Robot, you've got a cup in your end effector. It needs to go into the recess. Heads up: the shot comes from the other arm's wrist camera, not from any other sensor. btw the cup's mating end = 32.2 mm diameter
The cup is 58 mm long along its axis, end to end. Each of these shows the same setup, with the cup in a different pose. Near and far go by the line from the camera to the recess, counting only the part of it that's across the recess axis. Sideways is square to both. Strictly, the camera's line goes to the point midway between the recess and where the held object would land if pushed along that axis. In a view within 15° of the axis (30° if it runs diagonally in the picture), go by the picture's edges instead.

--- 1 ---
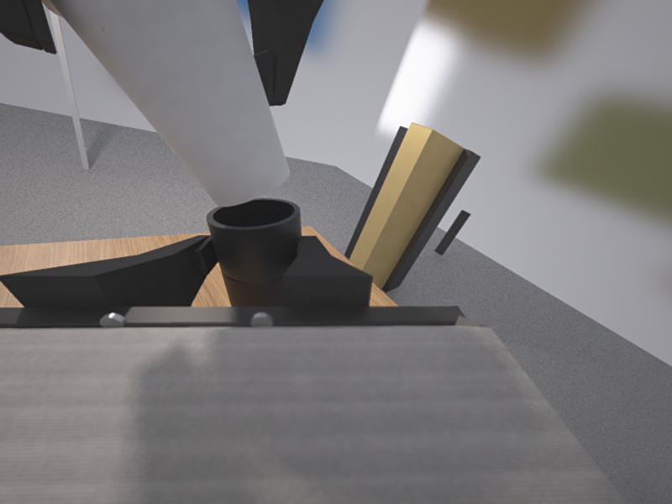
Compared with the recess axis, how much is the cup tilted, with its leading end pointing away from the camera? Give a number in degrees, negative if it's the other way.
+2
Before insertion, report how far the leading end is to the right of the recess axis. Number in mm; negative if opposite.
+0.7
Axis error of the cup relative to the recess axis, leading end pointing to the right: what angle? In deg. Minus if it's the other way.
+19

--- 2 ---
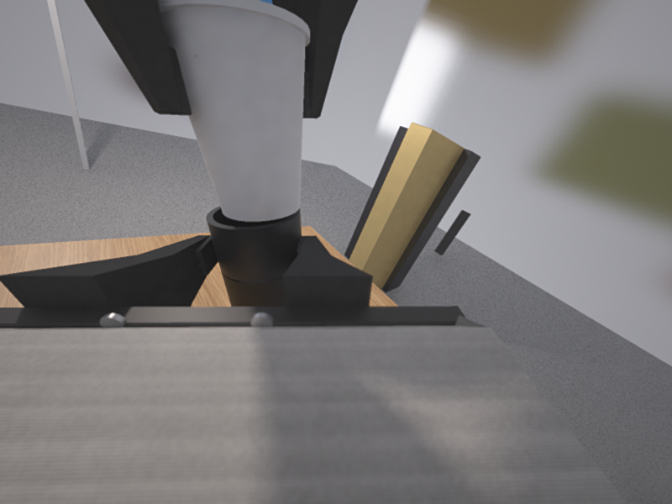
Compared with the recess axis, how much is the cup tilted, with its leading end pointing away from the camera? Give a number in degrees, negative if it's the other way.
0
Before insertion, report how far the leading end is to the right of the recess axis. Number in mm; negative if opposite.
+3.3
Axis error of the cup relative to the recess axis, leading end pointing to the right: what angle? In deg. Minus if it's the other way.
0

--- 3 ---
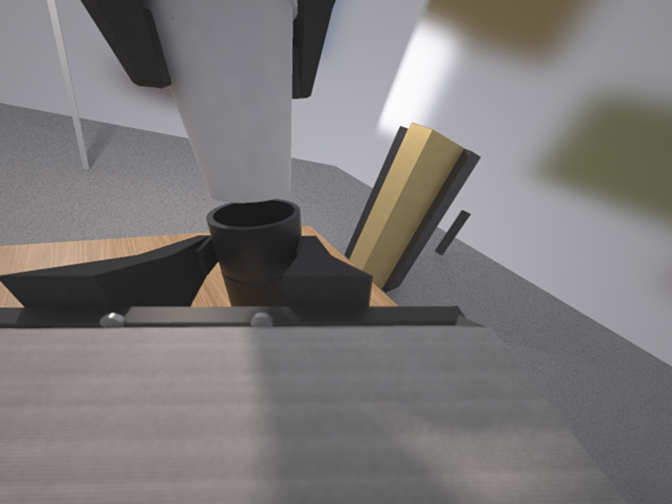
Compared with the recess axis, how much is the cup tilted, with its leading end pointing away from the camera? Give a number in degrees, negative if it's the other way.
0
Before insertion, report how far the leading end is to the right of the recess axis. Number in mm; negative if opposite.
0.0
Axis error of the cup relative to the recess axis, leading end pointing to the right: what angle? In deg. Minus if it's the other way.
0
